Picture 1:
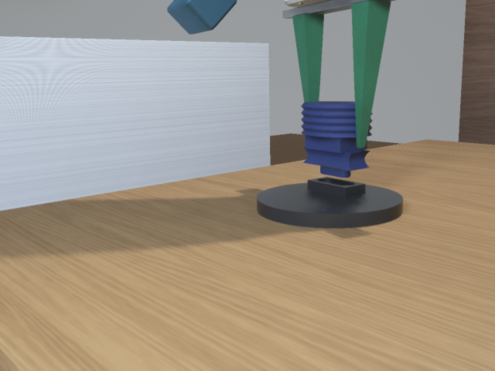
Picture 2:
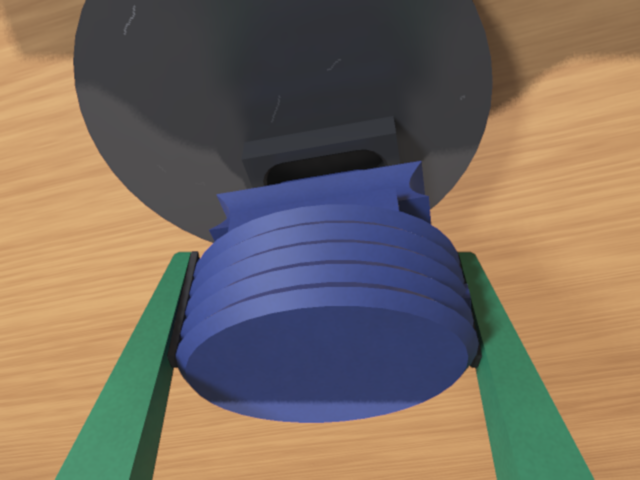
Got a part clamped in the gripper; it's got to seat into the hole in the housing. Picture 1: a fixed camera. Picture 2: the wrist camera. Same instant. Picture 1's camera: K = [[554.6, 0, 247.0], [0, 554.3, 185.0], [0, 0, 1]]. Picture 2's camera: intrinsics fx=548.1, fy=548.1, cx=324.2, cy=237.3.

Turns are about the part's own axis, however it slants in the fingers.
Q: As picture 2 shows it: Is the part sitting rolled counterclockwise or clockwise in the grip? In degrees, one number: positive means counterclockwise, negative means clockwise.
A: 12

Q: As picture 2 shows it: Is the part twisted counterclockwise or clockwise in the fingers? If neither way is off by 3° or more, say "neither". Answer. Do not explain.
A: counterclockwise

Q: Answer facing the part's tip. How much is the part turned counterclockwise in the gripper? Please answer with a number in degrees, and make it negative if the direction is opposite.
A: -12
